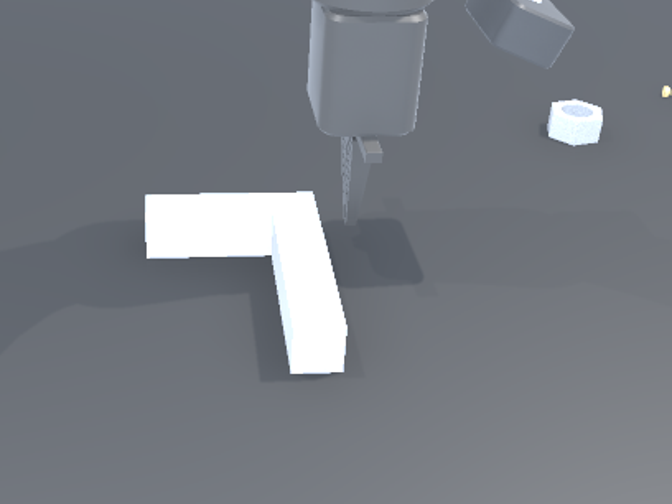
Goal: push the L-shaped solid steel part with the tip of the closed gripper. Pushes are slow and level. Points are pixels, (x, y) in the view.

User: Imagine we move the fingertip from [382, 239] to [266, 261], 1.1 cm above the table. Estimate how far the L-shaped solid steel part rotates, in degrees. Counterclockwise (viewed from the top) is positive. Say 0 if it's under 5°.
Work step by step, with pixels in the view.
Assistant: In the view, it goes mostly left.
The center of mass is at [268, 256].
The push's line passes through the center of mass.
Pushing left, through the center of mass, slides it with almost no turn.
Answer: 0
